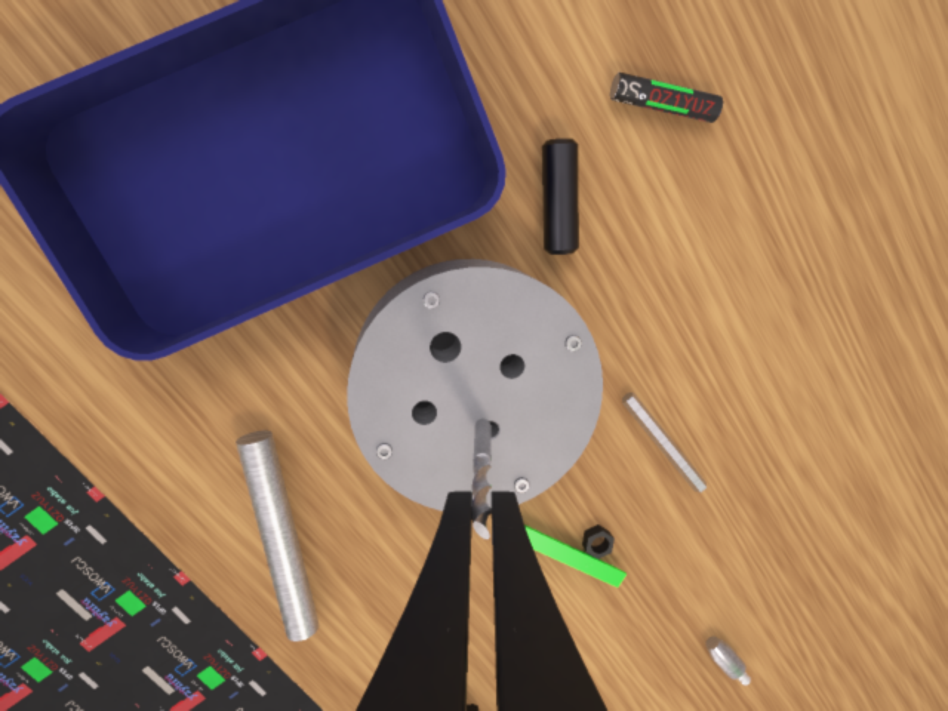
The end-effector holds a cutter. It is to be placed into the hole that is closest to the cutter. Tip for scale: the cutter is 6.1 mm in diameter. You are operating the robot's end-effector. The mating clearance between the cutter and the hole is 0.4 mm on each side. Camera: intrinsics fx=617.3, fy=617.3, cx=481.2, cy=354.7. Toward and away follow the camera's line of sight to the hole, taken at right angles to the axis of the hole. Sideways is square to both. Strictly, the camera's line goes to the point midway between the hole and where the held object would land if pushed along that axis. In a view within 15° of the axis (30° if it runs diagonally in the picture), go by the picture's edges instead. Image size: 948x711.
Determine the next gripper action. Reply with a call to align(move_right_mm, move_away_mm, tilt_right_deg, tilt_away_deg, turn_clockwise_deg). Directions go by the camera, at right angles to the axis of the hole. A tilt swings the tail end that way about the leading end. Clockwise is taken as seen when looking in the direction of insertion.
align(1.9, 3.2, 7, 4, 0)
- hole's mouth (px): (490, 430)
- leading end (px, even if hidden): (482, 425)
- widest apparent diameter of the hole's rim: 18 px
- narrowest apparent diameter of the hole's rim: 16 px
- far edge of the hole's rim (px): (493, 437)
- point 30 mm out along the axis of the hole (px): (503, 461)
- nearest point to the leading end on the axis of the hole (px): (490, 430)
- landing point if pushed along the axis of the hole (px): (482, 425)
